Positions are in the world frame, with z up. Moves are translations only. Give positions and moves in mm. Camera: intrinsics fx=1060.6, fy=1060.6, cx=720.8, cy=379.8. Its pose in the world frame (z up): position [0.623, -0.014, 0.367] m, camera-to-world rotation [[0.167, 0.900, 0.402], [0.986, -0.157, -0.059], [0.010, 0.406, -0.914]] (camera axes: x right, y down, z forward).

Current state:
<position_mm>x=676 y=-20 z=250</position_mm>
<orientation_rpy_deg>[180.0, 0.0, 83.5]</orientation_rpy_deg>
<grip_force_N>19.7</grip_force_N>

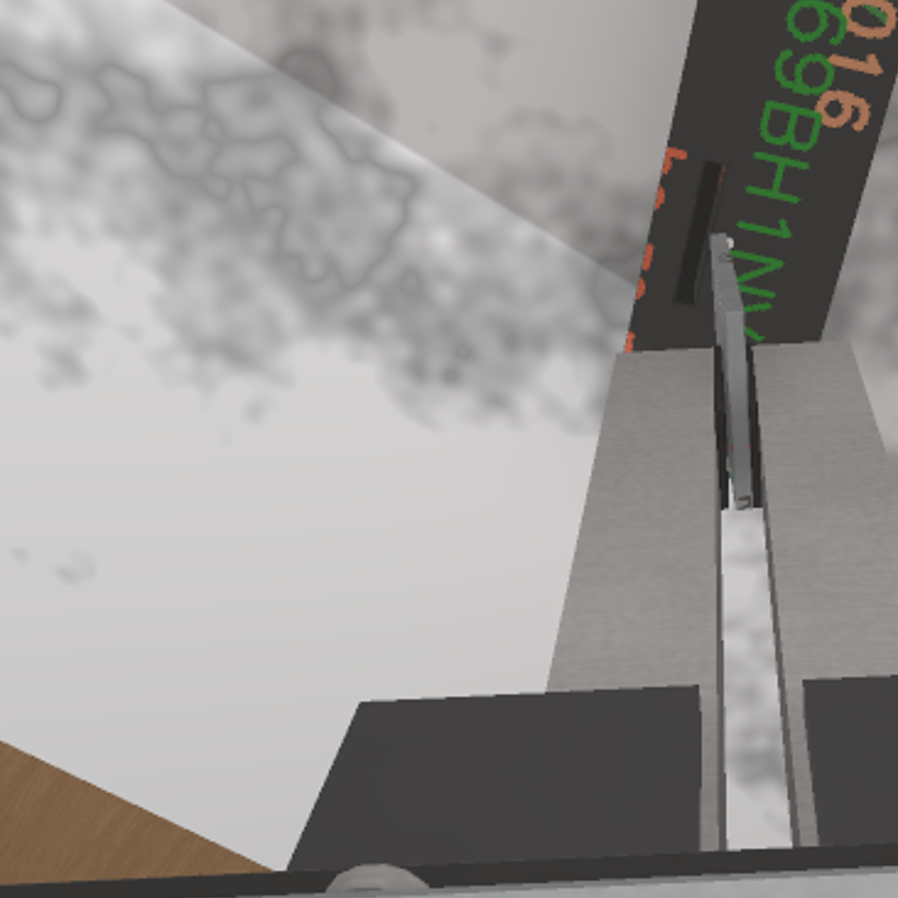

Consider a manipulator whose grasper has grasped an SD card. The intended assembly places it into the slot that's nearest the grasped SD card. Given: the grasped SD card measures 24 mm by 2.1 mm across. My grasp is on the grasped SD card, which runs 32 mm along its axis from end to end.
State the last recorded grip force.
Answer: 19.7 N

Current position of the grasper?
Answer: x=676 y=-20 z=250
